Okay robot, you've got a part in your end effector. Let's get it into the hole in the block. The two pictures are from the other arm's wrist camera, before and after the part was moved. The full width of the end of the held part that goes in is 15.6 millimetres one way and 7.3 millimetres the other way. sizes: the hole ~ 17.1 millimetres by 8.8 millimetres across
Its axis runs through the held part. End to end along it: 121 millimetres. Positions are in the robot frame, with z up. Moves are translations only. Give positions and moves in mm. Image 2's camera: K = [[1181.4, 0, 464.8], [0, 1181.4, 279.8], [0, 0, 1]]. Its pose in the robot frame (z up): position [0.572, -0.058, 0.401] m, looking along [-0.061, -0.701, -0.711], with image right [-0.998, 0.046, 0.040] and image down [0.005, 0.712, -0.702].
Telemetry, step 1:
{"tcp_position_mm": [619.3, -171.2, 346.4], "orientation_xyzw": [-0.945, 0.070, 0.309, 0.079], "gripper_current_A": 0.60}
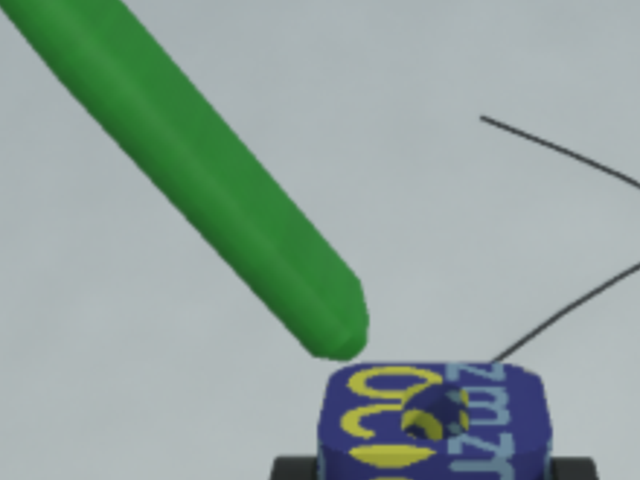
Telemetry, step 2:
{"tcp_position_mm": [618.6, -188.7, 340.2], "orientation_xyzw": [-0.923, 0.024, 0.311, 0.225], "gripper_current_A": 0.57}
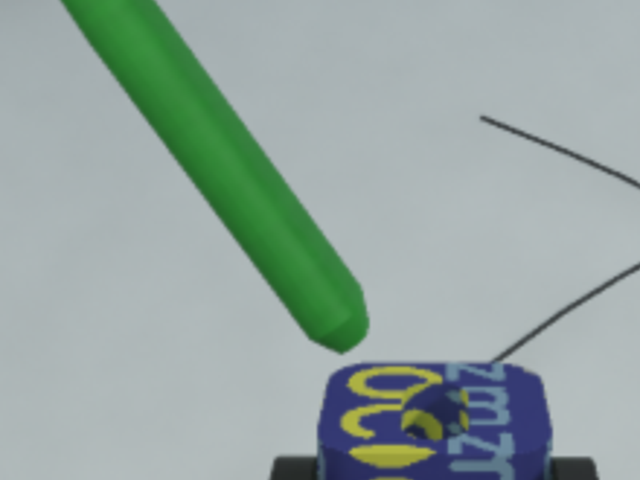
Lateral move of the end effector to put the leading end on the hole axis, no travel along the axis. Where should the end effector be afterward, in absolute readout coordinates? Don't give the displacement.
[608.3, -188.4, 340.3]

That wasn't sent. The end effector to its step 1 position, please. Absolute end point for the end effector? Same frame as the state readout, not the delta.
[619.3, -171.2, 346.4]
